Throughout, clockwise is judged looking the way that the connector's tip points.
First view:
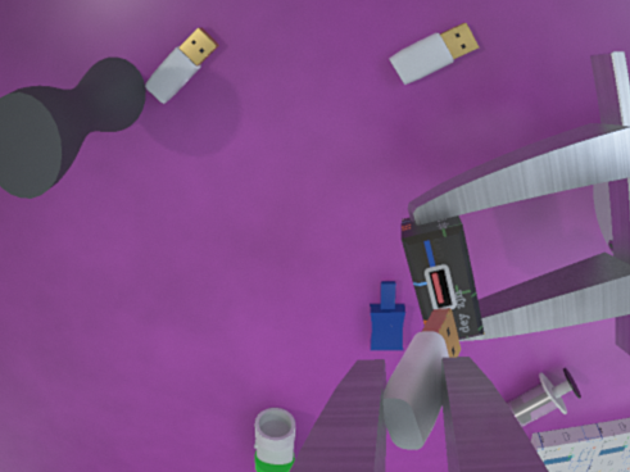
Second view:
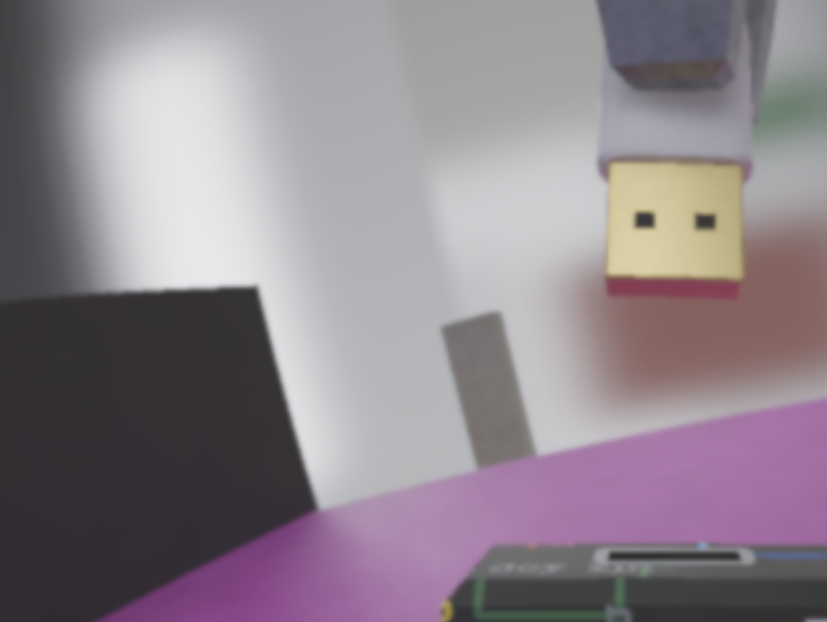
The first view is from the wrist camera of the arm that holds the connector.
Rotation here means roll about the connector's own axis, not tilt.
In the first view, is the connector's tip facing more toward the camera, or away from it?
Away
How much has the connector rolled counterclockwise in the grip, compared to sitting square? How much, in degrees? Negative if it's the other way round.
14
